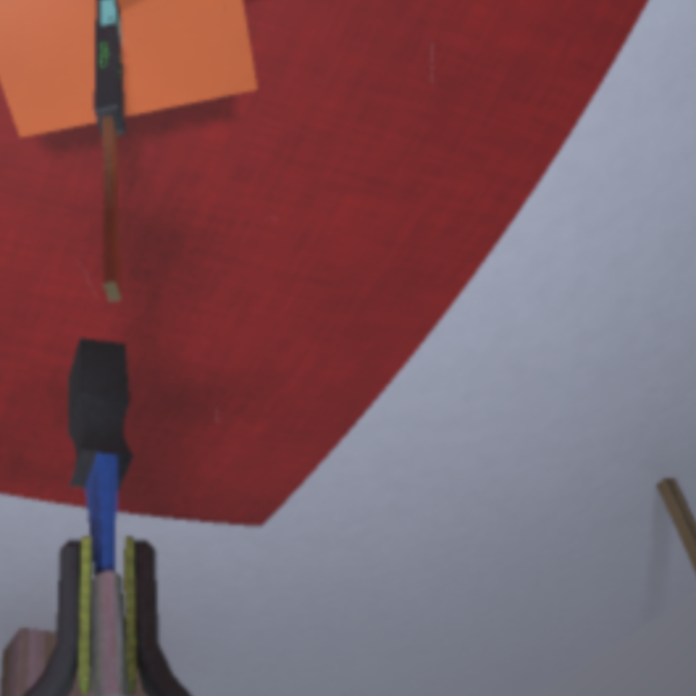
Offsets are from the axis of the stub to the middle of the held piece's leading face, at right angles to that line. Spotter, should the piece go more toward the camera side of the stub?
Yes
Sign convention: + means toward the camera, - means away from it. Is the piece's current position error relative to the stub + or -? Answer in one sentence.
The error is -.
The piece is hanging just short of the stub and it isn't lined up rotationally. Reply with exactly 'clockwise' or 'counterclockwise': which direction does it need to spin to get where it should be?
counterclockwise
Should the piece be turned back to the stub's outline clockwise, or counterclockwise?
counterclockwise
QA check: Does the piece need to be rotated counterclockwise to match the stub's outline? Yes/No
Yes
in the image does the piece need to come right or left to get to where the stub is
right
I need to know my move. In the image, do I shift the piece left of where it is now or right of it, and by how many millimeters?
Right of it, 3 mm
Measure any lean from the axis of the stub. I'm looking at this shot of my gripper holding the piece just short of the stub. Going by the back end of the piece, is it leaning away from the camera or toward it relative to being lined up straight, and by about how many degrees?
Toward the camera, 5.6°
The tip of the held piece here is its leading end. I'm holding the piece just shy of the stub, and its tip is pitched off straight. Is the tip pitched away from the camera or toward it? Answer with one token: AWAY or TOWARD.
AWAY
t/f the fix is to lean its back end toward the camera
false
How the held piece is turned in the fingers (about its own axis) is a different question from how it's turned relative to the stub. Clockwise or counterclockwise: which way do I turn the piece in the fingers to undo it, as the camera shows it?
counterclockwise
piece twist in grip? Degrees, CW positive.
+12.5°
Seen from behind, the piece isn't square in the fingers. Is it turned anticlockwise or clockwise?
clockwise
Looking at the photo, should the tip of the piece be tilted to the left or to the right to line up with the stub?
To the right.
